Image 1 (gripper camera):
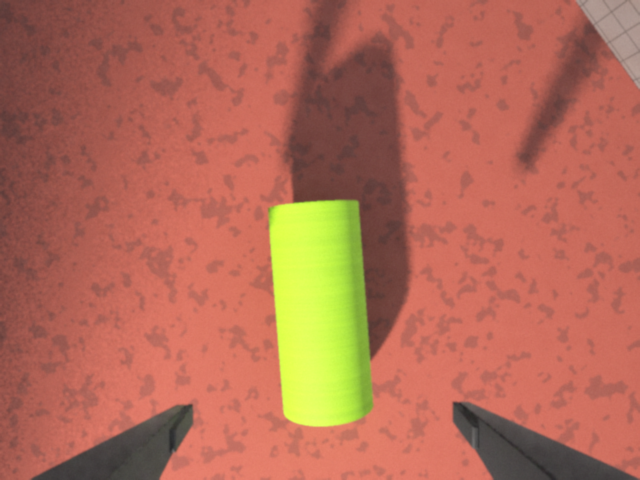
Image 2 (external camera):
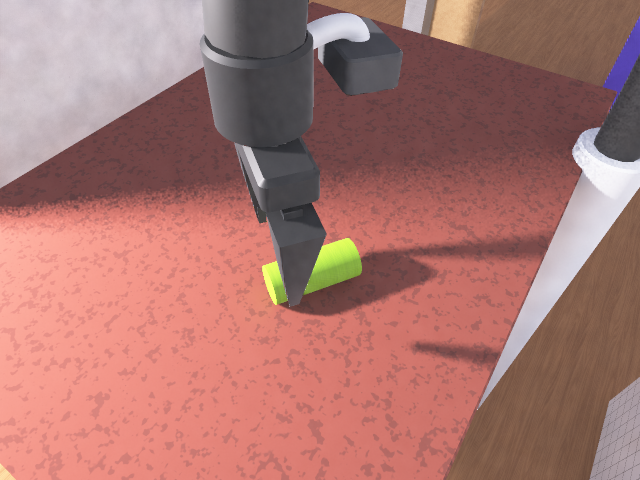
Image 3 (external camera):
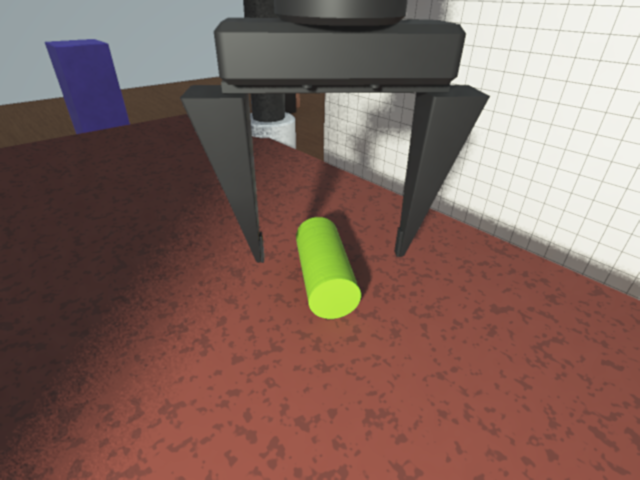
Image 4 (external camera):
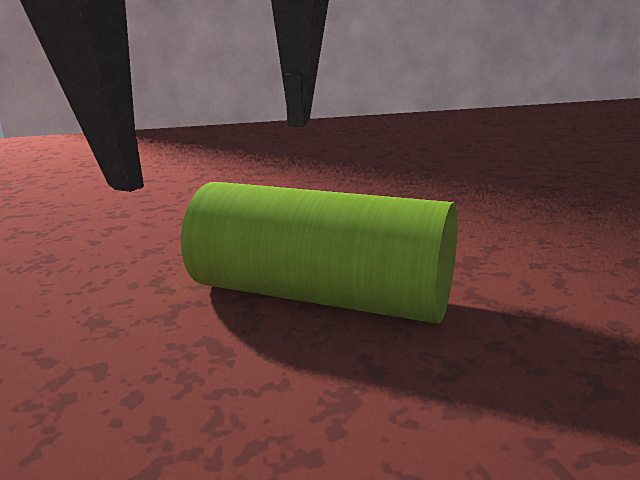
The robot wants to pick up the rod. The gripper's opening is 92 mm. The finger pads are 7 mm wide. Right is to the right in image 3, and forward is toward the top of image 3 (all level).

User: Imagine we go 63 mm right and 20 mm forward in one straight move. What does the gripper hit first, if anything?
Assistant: Nothing
